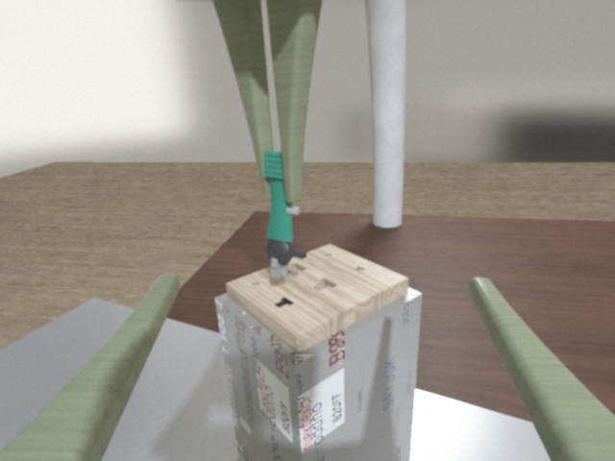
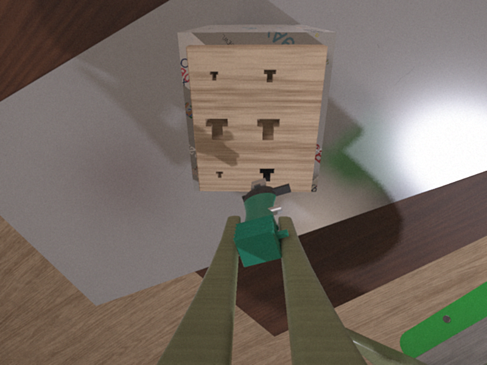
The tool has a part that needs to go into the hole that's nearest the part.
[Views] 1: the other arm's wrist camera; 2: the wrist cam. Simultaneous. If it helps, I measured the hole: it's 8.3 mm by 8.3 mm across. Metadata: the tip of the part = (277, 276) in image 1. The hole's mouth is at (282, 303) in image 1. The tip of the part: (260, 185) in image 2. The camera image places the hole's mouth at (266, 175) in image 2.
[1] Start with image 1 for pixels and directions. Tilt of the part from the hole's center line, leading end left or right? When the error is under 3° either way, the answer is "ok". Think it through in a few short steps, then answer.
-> Leading end at (277, 276)
50 mm back along its center line: (282, 176)
If it were straight, that would be at (269, 178)
The difference has a component of 13.0 px right
At about 2.17 px/mm, that's 13.0 / 2.17 = 6.0 mm
Its tail end leans asin(6.0 / 50) = 7° that way, so its leading end points left
Answer: left
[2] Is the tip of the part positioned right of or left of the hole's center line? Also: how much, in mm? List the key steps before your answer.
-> Leading end at (277, 276), hole at (282, 303)
Gap along the axis ≈ 13.5 mm
Pushed straight in, it lands at (279, 299)
Its miss has a component of 3.0 px left
Scale that way ≈ 1.97 px/mm
Offset = 3.0 / 1.97 = 1.5 mm
Answer: 1.5 mm left
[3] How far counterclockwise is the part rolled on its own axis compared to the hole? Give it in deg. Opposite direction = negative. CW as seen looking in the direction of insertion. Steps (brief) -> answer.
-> Across its leading end, its midline runs from (271, 274) to (283, 278)
Matched to the hole, that would run from (273, 273) to (282, 278)
So it's rolled about 18° counterclockwise
Answer: 18
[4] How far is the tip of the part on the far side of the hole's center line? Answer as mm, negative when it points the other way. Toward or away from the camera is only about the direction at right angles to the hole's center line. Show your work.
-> Image 1: leading end at (277, 276), hole at (282, 303)
Image 2: leading end at (260, 185), hole at (266, 175)
Let g be the gap along the axis, d the offset away from image 1's camera, and s the offset to the right in image 1
s ≈ -1.5 mm
In image 1 it looks 13.4 mm out along the axis: 0.85 g + 0.53 d = 13.4
In image 2 it looks 5.4 mm out along the axis: 0.47 g - 0.55 d - 0.7 s = 5.4
Solving: g = 13.5 mm, d = 3.6 mm
Answer: 3.6
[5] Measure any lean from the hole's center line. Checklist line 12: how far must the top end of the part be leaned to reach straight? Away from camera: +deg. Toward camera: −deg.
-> -7°
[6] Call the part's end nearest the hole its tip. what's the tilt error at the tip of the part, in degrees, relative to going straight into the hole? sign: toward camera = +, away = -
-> +7°
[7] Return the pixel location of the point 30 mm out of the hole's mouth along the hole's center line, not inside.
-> (278, 249)
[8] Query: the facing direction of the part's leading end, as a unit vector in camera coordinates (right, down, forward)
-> [-0.06, 0.97, 0.25]
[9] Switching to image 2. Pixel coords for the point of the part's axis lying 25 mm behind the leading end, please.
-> (259, 205)
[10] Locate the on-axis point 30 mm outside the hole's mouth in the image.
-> (268, 204)
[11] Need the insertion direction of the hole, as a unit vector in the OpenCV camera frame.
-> [0.02, -0.49, 0.87]
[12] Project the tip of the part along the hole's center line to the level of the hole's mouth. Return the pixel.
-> (260, 174)
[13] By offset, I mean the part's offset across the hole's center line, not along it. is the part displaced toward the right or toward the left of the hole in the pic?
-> toward the left
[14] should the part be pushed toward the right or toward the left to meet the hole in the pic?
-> toward the right
